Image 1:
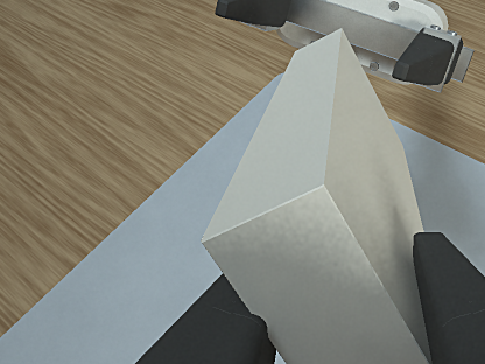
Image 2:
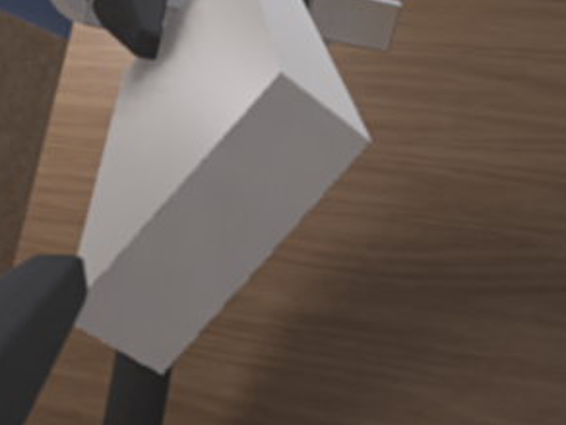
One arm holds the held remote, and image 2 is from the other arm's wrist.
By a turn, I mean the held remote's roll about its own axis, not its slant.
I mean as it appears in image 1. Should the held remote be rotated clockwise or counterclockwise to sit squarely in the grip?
clockwise
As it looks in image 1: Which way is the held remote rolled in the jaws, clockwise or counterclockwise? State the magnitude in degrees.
27° counterclockwise
